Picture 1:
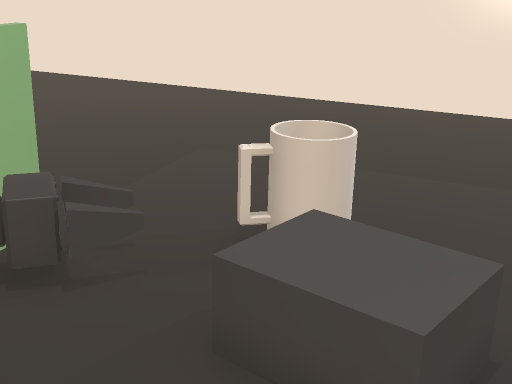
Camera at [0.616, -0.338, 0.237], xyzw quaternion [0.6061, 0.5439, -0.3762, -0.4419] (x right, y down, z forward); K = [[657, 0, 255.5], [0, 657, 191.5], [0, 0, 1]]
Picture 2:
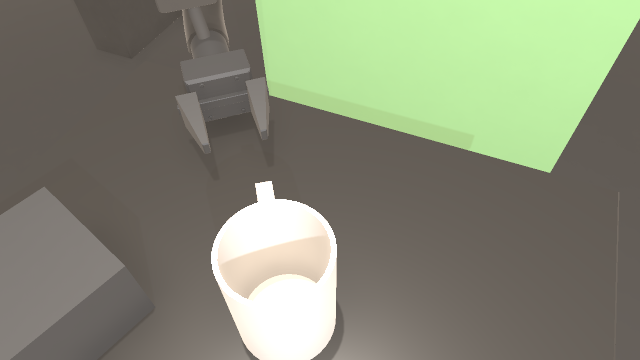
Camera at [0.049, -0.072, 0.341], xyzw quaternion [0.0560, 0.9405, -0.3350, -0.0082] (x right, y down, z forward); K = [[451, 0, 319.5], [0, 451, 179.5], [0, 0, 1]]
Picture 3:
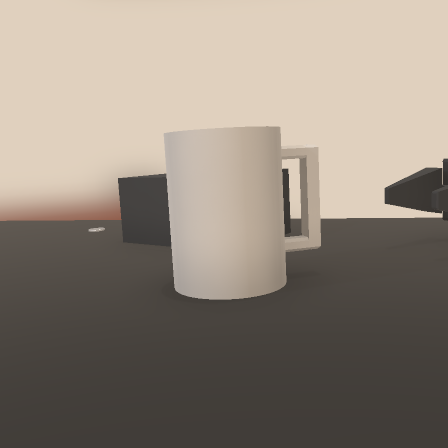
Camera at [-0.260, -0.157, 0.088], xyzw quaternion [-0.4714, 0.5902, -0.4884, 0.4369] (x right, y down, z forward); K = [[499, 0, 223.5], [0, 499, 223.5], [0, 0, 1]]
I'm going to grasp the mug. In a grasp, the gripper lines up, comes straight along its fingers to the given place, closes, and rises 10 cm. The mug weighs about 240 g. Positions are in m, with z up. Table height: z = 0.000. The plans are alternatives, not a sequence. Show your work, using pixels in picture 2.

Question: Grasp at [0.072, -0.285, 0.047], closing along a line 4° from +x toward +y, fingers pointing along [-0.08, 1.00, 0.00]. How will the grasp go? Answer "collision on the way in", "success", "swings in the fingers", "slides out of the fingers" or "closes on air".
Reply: Open fingertips: [240, 215] and [300, 205]
Their height above the table: 0.047 m
Way in: clear.
Between the pads: nothing. They close 0.005 m short of it.
Answer: closes on air

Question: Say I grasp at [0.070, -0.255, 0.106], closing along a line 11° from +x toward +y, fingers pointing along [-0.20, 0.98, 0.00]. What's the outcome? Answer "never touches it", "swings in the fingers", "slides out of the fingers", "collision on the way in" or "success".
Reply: Open fingertips: [229, 203] and [300, 185]
Their height above the table: 0.106 m
Way in: clear.
Between the pads: nothing. They close 0.003 m short of it.
Answer: never touches it
